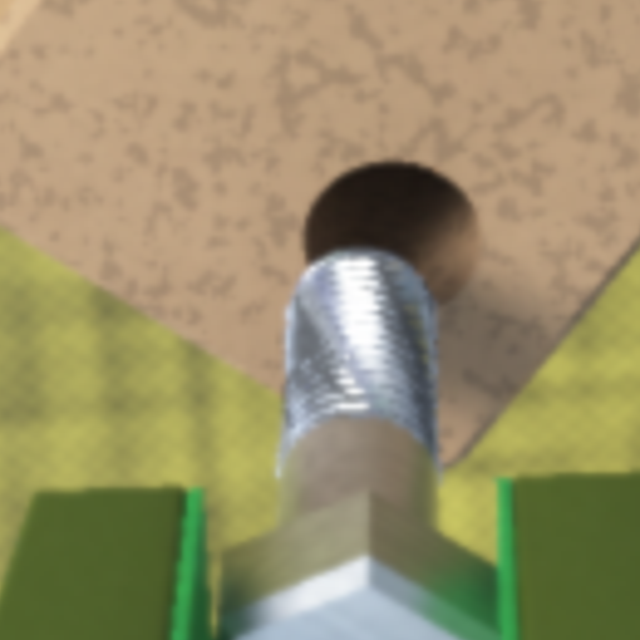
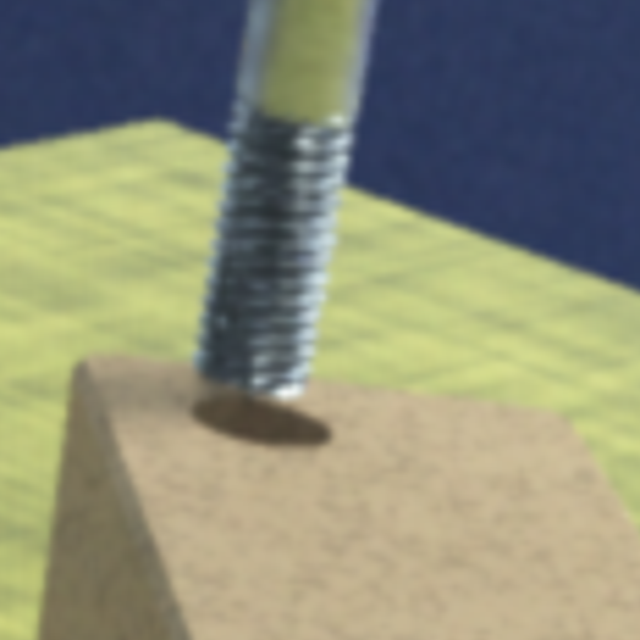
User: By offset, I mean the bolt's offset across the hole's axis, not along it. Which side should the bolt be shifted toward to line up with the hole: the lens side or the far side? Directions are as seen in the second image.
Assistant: the lens side
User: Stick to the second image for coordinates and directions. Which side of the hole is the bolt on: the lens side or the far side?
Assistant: the far side
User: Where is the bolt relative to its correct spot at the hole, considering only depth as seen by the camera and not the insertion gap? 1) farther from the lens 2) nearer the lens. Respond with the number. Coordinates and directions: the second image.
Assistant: 1
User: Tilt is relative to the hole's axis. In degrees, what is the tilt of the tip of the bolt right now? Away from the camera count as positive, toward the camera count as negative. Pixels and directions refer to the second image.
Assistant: +2°
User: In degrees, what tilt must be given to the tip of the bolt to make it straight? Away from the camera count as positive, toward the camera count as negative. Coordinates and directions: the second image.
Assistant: -2°
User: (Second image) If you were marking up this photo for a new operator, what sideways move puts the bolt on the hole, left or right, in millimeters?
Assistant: Right, 1.3 mm
